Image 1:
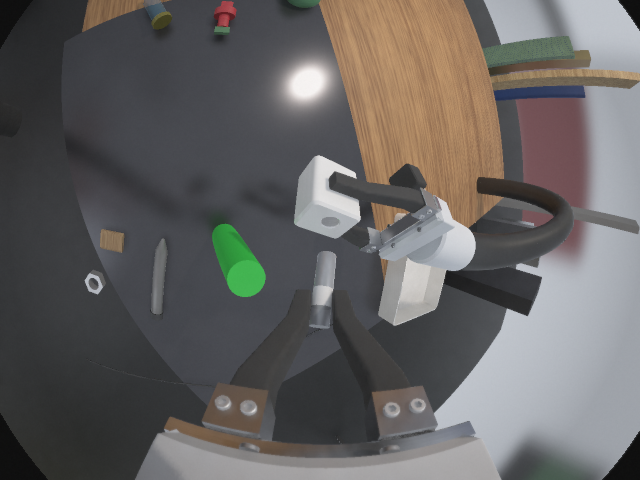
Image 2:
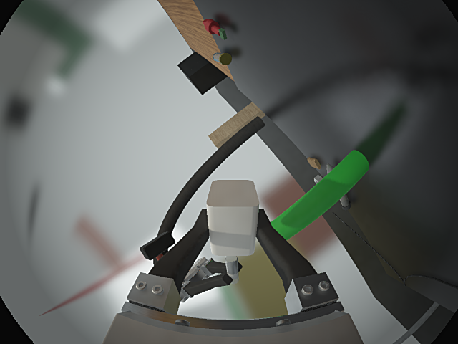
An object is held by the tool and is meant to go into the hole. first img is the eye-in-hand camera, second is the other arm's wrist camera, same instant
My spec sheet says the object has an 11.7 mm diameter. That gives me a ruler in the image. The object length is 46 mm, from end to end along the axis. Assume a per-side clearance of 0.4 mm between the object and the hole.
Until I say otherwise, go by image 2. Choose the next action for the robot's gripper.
Tilt the object's tail end 3° left and 4° towards the camera, pivoting on its tip. Move the object 2 mm towards the camera. Then guide it straight in.
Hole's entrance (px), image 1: [330, 222]
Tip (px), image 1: [327, 254]
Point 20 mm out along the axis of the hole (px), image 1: [330, 248]
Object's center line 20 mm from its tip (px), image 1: [323, 284]
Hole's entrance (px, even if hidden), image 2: [230, 241]
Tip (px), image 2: [231, 258]
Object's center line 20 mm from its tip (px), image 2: [232, 268]
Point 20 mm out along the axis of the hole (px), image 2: [231, 256]
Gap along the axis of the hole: 25 mm
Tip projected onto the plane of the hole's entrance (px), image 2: [231, 239]
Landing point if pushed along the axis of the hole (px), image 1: [327, 221]
